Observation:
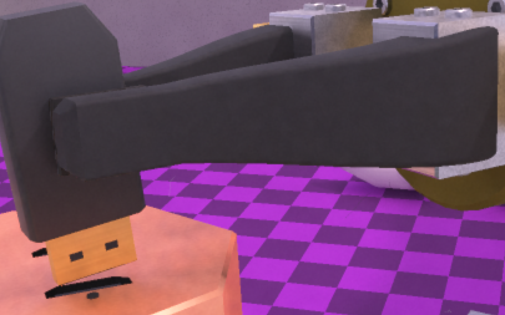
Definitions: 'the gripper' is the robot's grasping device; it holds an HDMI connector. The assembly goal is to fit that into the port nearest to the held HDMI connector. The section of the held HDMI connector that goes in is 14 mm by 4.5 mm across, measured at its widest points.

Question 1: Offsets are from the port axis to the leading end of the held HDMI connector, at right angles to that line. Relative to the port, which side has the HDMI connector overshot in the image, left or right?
Right

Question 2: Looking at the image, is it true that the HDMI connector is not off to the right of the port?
No

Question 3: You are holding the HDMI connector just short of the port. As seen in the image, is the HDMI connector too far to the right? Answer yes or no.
Yes

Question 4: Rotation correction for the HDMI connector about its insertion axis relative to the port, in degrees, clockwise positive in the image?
+9

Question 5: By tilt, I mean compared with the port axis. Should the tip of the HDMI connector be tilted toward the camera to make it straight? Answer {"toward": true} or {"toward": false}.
{"toward": true}

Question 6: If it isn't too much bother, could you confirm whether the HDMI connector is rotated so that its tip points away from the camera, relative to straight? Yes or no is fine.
Yes

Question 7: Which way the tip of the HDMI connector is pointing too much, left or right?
It points too much to the right.

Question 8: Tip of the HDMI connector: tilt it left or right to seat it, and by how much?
Left by 4°

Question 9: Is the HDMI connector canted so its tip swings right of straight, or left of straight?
Right

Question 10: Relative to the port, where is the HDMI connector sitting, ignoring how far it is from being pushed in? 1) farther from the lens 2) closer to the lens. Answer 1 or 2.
1

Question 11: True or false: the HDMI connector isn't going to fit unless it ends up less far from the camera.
True

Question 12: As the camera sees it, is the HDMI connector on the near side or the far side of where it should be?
the far side
